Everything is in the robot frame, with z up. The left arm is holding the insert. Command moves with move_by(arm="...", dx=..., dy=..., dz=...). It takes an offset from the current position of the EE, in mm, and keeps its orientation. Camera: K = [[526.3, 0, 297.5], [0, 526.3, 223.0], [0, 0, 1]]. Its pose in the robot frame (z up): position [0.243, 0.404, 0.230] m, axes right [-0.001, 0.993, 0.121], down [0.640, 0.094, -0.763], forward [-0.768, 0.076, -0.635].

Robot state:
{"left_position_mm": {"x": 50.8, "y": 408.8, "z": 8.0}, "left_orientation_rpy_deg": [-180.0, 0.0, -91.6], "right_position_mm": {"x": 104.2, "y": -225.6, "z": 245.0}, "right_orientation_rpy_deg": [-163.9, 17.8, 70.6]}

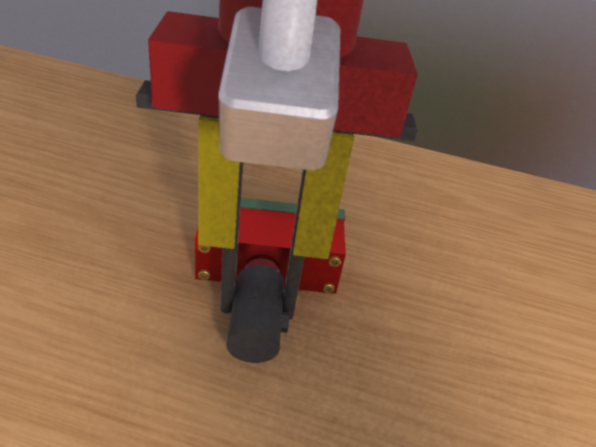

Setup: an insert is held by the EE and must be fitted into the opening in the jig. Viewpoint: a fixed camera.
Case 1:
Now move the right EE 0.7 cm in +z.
move_by(arm="right", dx=0.0, dy=0.0, dz=7.0)
